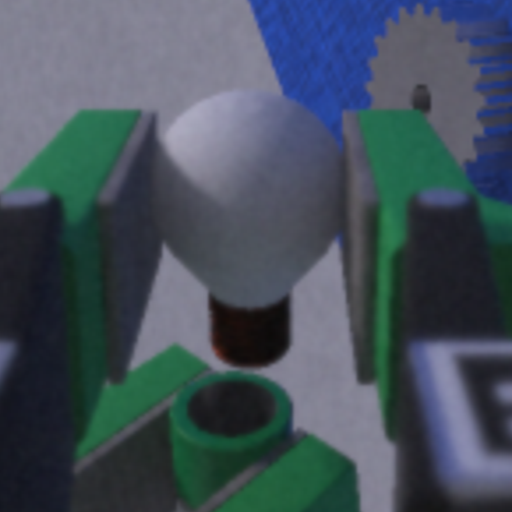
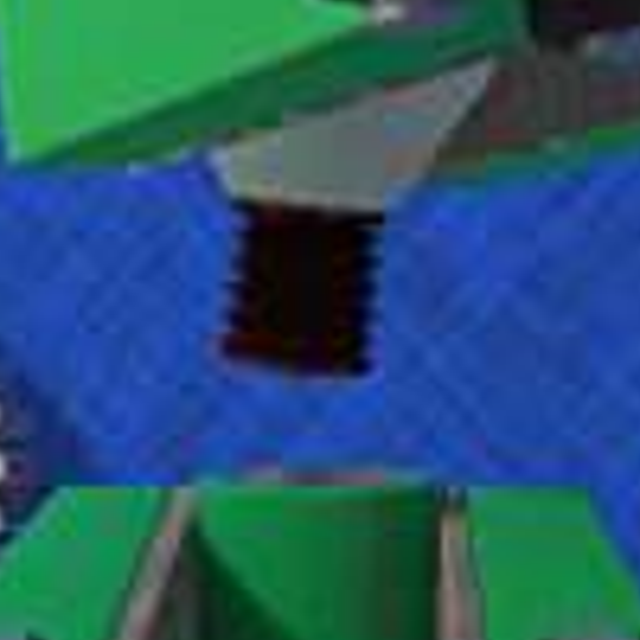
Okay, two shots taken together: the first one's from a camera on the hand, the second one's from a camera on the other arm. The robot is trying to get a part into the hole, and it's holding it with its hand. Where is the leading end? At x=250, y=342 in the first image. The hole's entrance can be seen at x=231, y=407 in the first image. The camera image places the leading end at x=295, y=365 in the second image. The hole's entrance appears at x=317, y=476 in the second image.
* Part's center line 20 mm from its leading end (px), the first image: x=249, y=233
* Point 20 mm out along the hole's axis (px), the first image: x=228, y=290
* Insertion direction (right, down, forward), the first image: [0.00, 0.88, 0.47]
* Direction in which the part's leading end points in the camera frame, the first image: [-0.01, 0.81, 0.58]
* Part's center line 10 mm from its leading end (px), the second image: x=308, y=228
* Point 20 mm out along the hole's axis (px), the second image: x=315, y=192
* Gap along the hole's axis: 7.7 mm
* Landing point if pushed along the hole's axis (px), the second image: x=296, y=469
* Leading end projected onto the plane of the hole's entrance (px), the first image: x=251, y=385
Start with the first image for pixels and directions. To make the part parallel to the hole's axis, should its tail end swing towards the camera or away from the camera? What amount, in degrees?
8° away
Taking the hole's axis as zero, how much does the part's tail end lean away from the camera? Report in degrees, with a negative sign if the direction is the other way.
-8
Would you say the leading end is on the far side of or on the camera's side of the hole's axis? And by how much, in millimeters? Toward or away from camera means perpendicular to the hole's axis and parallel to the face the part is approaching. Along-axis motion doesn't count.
4.9 mm to the far side
